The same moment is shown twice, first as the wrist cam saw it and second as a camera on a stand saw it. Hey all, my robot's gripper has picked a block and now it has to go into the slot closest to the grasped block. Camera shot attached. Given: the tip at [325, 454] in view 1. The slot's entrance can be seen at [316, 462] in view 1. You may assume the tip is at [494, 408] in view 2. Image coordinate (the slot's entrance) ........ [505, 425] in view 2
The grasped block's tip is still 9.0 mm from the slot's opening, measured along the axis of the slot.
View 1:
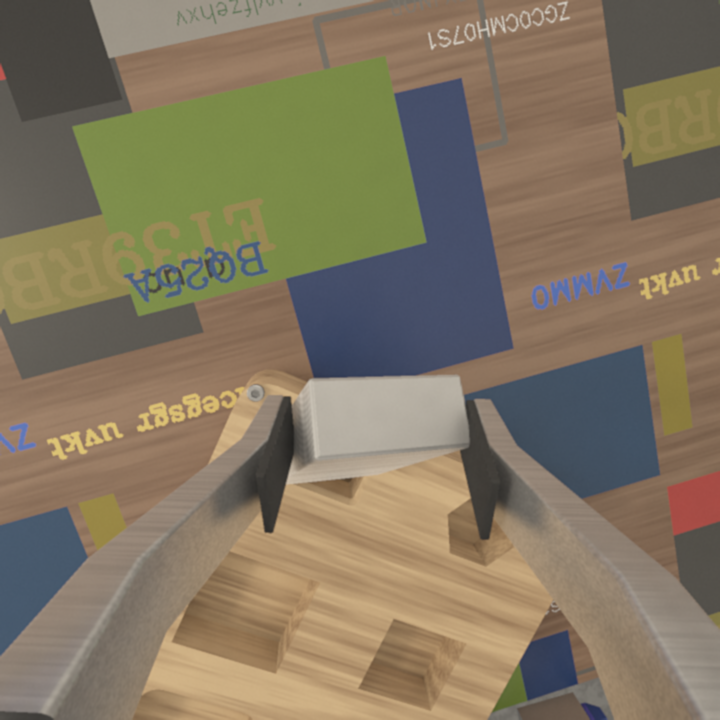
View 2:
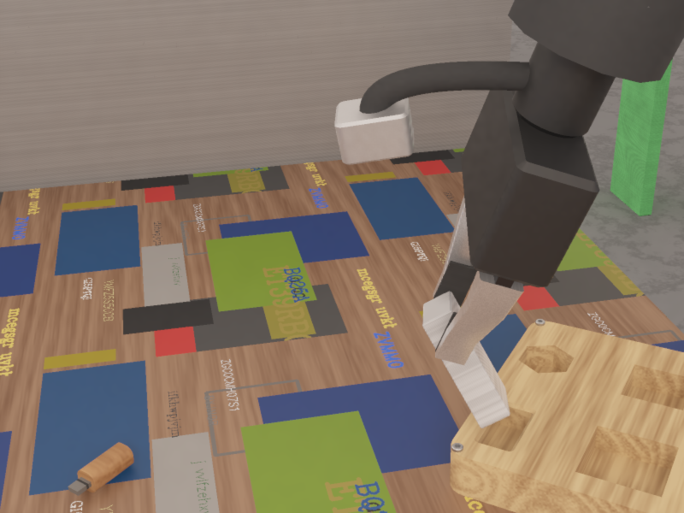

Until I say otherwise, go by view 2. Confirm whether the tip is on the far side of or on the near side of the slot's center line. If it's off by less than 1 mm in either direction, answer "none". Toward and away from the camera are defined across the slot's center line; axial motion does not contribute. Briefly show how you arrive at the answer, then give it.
View 2: tip at [494, 408], slot at [505, 425]
View 1: tip at [325, 454], slot at [316, 462]
Let g be the gap along the axis, d the offset away from view 2's camera, and s the offset to the right in view 2
s ≈ -7.4 mm
In view 2 it looks 8.6 mm out along the axis: 0.8 g + 0.6 d = 8.6
In view 1 it looks 3.4 mm across the axis (right is positive): 0.99 d - 0.13 s = 3.4
Solving: g = 8.9 mm, d = 2.5 mm
=> far side

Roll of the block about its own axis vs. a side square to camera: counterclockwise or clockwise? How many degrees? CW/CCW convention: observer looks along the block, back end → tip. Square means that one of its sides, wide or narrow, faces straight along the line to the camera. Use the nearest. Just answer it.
9 degrees clockwise

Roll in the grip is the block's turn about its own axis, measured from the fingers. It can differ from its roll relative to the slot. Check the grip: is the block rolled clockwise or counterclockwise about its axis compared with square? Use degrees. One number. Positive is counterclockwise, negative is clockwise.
9

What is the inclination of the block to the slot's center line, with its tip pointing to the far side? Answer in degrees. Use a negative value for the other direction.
-10

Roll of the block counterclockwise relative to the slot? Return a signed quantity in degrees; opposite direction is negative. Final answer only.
26

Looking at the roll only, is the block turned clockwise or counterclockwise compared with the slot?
counterclockwise

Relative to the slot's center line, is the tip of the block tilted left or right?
right

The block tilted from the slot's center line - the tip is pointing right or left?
right
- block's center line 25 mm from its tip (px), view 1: [343, 443]
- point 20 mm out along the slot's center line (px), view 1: [317, 486]
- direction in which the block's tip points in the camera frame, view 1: [-0.31, 0.35, 0.88]
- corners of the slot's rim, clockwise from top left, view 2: [501, 402], [533, 410], [510, 449], [477, 440]
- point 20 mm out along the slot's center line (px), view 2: [507, 396]
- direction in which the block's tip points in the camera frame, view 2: [0.49, 0.85, 0.17]
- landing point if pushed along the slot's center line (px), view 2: [493, 421]
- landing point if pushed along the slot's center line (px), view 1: [325, 445]

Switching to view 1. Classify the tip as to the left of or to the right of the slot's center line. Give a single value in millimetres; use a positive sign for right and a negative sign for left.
3.6

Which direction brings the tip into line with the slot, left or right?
left
